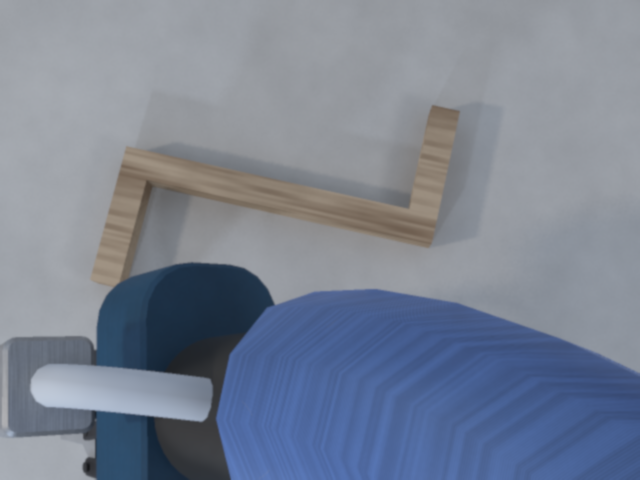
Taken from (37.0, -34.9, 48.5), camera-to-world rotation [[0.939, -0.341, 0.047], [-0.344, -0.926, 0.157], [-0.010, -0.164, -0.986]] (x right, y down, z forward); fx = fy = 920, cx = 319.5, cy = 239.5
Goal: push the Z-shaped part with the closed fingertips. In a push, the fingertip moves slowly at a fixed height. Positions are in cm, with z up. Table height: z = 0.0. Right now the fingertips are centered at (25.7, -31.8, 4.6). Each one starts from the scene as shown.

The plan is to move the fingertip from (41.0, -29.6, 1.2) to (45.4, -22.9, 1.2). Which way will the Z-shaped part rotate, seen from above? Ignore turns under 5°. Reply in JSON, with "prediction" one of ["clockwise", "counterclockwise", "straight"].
{"prediction": "counterclockwise"}

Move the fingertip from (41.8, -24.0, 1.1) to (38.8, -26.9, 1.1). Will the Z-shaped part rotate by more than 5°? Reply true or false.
true

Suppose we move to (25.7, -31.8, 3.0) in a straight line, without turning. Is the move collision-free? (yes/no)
yes

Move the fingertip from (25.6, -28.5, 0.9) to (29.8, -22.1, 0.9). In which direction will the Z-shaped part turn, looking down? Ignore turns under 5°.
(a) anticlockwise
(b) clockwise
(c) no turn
b

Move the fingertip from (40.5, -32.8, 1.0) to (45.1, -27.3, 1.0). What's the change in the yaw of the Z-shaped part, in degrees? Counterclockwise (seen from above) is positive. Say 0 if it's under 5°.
14

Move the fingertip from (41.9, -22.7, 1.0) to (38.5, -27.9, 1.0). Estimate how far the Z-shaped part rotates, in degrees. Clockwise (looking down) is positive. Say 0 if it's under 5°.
23
